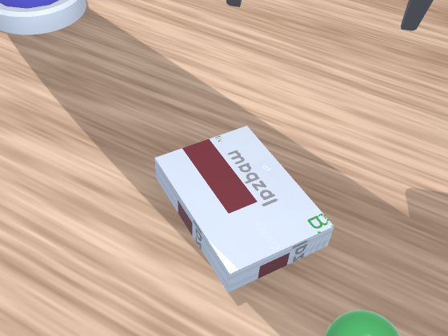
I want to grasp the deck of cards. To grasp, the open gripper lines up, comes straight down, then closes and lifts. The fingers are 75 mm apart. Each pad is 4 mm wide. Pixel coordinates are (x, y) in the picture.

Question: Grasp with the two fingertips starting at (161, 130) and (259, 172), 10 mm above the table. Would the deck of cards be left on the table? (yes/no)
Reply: yes
